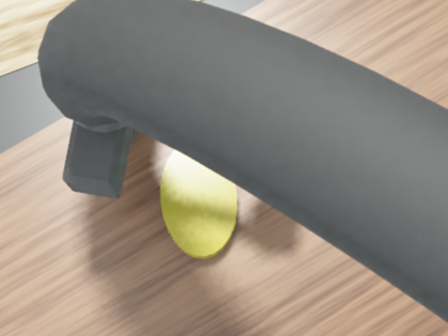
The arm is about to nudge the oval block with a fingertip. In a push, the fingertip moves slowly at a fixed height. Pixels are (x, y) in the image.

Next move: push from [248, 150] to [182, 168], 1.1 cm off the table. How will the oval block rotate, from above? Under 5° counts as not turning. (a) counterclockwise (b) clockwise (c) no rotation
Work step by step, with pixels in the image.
In the image, it goes mostly left.
The center of mass is at [199, 199].
The push's line passes above the center of mass.
Pushing left, above the center of mass, turns it counterclockwise.
Answer: a
